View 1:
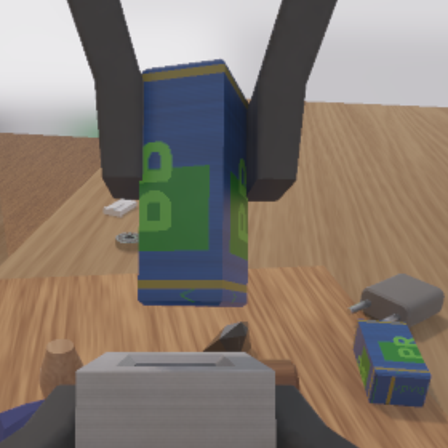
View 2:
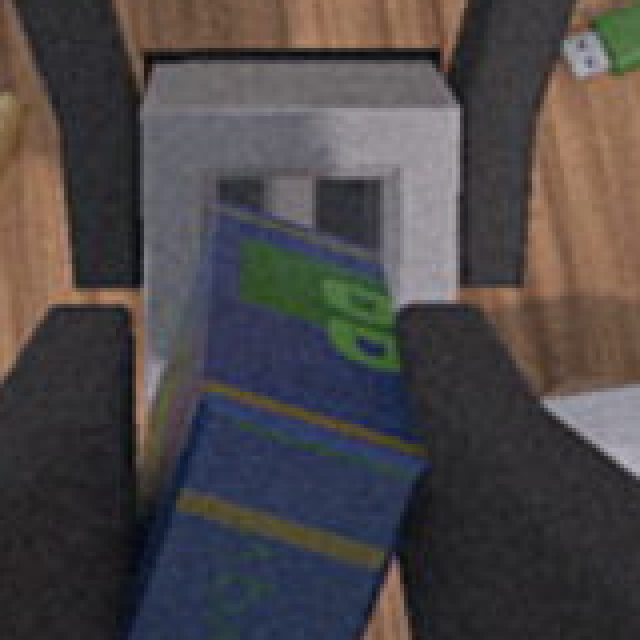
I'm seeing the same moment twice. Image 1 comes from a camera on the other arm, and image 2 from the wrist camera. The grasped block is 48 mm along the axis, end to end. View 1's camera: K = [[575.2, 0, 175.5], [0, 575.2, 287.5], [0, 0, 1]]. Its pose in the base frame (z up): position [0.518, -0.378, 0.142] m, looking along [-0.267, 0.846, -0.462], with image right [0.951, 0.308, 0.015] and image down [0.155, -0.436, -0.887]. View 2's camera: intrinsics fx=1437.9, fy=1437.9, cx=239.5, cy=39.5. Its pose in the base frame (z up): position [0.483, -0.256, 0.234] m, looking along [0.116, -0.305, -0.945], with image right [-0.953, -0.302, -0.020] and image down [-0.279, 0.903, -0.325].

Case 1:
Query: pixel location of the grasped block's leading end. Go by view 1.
(196, 306)
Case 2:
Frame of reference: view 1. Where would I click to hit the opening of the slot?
(175, 359)
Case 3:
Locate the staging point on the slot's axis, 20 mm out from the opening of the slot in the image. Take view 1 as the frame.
(175, 265)
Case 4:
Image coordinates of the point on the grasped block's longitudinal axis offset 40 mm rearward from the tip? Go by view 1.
(198, 120)
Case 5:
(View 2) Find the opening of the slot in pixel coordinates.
(300, 290)
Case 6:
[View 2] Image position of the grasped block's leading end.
(263, 324)
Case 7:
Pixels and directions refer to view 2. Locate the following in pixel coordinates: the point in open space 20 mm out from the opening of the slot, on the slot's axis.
(309, 362)
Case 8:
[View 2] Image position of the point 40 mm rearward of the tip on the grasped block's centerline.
(263, 523)
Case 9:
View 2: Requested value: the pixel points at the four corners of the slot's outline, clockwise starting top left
(217, 183), (384, 182), (381, 394), (220, 395)
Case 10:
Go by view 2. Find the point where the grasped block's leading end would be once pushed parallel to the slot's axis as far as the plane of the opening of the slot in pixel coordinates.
(261, 286)
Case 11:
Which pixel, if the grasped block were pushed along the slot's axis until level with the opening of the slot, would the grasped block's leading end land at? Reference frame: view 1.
(196, 359)
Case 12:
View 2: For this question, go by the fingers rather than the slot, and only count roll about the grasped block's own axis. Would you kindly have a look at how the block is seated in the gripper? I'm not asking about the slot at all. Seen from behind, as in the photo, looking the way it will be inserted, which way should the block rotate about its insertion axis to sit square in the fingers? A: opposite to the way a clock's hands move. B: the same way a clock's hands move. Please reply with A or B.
A
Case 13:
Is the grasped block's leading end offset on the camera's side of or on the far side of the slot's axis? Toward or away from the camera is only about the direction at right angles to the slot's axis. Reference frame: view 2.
camera's side
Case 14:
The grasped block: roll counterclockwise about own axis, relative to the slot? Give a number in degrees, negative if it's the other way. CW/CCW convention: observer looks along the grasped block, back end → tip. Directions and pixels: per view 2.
-18.6
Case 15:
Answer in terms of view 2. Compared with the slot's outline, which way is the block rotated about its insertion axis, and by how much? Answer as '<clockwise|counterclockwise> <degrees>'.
clockwise 18.6
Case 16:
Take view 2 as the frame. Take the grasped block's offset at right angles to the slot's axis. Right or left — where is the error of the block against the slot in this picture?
Left
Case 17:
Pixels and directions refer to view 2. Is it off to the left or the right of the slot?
left
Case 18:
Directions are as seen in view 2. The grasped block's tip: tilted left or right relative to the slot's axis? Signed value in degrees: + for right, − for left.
+0.8
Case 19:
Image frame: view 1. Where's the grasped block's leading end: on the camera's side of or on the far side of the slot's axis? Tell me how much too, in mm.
camera's side, 0.4 mm
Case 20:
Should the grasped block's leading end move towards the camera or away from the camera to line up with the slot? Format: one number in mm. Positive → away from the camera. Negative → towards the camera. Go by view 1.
+0.4
